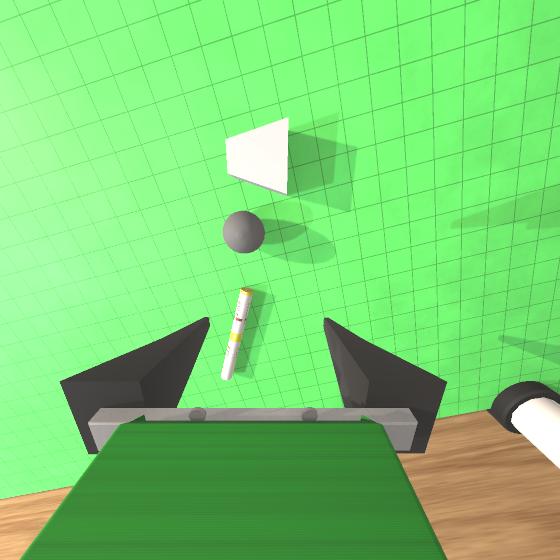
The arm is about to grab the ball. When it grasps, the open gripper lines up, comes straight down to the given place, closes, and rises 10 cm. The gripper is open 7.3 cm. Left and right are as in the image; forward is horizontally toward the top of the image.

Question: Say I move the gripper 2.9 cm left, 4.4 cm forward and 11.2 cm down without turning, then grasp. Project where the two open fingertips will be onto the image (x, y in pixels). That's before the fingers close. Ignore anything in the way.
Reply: [210, 232] and [278, 233]

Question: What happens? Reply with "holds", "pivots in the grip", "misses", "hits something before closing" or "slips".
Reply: holds

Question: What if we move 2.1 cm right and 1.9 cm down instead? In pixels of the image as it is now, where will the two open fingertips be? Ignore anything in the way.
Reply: [246, 308] and [346, 308]

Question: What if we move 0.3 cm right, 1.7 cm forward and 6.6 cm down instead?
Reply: [233, 267] and [313, 268]

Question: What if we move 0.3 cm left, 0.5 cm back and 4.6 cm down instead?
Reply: [223, 300] and [309, 300]

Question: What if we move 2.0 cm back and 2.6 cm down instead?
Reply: [222, 327] and [315, 328]
